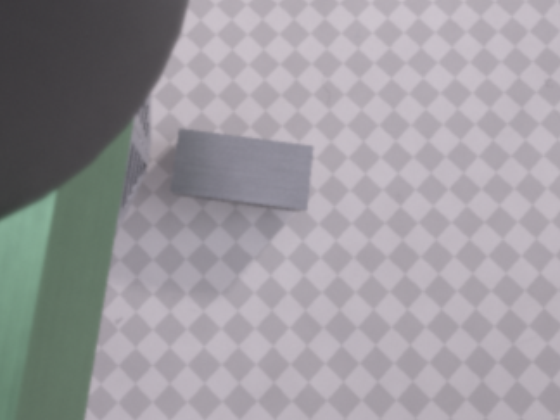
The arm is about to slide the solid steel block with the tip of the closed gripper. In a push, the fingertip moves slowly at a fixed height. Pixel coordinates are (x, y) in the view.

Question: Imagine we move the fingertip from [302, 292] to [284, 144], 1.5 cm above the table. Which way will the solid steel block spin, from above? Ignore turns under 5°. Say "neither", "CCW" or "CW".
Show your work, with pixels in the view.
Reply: In the view, it goes mostly up.
The center of mass is at [240, 171].
The push's line passes right of the center of mass.
Pushing up, right of the center of mass, turns it counterclockwise.
Answer: CCW
